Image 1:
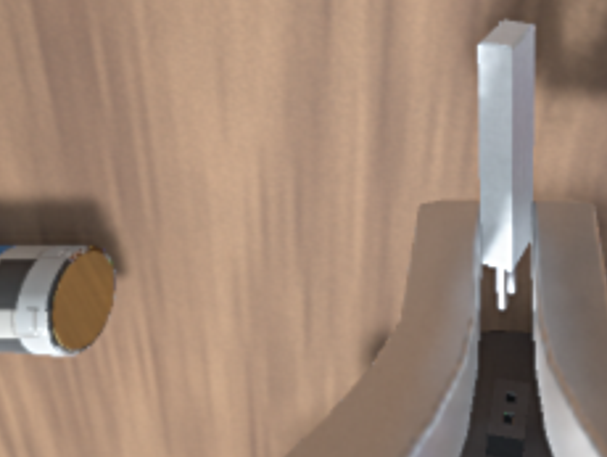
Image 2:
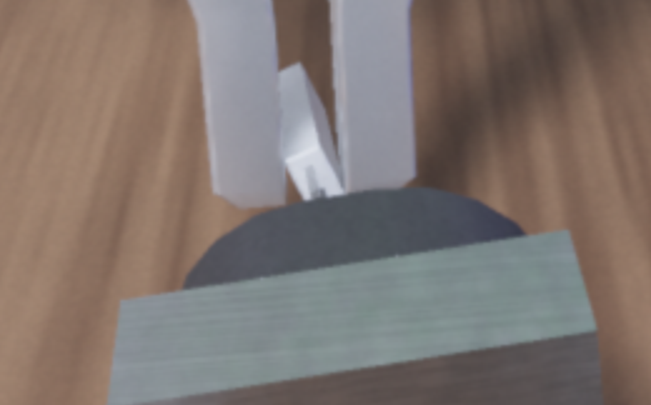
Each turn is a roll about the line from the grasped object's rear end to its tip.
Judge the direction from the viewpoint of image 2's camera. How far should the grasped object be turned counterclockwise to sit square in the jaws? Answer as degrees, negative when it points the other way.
-22
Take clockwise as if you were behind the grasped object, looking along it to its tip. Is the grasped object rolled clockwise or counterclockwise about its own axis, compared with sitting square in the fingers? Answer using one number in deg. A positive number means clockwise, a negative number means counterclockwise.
22
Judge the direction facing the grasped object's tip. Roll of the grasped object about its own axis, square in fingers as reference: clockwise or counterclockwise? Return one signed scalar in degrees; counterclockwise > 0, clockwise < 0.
22
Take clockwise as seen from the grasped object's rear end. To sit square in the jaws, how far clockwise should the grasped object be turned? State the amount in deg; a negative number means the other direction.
-22
